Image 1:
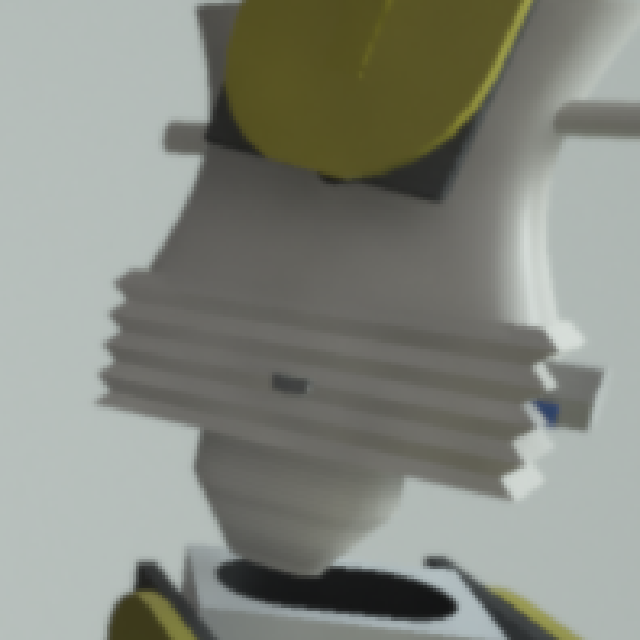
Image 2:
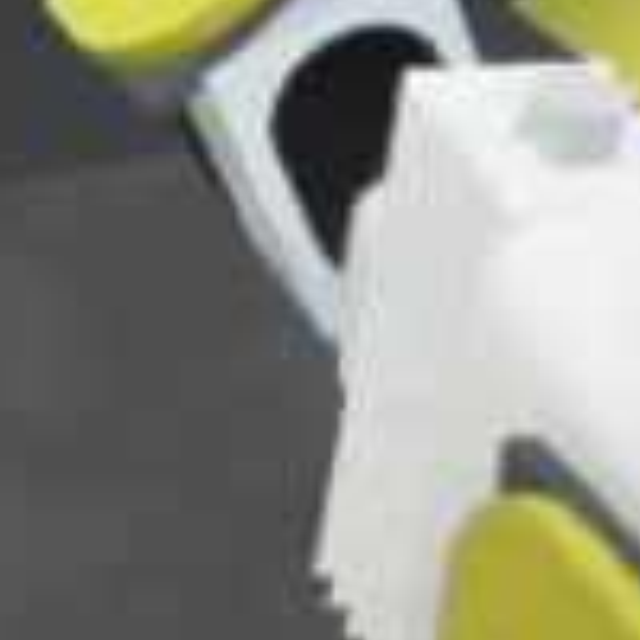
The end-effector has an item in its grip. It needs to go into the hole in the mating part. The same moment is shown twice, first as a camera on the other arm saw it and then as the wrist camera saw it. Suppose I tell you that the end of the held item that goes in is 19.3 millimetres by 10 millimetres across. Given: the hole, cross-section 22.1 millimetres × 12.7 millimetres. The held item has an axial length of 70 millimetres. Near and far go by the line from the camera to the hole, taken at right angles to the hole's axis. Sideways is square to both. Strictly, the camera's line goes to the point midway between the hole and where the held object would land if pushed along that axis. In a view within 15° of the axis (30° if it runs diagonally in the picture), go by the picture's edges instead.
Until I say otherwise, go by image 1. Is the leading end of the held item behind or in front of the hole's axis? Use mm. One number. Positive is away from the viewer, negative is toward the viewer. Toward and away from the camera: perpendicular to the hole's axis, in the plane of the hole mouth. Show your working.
Image 1: tip at (273, 561), hole at (332, 587)
Image 2: tip at (381, 235), hole at (379, 156)
Let g be the gap along the axis, d the offset away from image 1's camera, and s the offset to the right in image 1
s ≈ -5.7 mm
In image 1 it looks 1.6 mm out along the axis: 0.93 g + 0.36 d + 0.01 s = 1.6
In image 2 it looks -3.4 mm across the axis (right is positive): -0.9 d + 0.44 s = -3.4
Solving: g = 1.4 mm, d = 1.0 mm
=> 1.0
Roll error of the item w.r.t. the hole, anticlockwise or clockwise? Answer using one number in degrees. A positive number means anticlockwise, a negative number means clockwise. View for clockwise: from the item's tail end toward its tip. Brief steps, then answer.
Across its tip, its midline runs from (230, 548) to (318, 574)
Matched to the hole, that would run from (228, 553) to (320, 568)
So it's rolled about 28° clockwise
=> -28
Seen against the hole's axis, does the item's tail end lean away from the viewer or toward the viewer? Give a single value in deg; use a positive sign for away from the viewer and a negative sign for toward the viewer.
4
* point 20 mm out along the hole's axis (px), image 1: (368, 393)
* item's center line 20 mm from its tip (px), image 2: (496, 398)
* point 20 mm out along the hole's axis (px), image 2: (520, 316)
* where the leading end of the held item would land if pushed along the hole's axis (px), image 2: (373, 225)
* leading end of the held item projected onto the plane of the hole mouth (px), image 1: (271, 573)
